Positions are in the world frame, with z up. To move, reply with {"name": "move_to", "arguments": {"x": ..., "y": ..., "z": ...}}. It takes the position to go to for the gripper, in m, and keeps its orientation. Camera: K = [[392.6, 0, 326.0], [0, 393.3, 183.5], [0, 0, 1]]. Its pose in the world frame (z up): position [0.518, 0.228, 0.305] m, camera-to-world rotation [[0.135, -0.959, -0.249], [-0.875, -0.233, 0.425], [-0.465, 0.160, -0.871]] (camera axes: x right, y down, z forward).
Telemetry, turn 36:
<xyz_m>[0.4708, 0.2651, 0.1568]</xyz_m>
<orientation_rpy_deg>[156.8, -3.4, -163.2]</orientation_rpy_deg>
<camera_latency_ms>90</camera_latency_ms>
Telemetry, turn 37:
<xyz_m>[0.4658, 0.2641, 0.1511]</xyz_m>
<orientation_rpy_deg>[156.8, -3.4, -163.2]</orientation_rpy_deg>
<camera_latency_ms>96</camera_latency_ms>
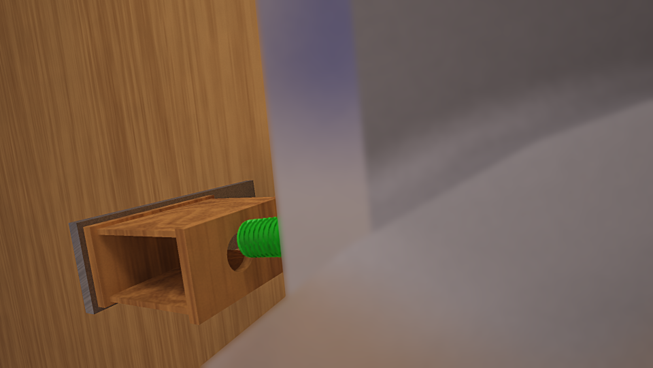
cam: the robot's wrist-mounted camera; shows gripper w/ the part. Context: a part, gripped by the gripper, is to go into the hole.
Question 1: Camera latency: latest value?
96 ms

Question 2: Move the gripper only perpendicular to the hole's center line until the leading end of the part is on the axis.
{"name": "move_to", "arguments": {"x": 0.4595, "y": 0.2623, "z": 0.1534}}
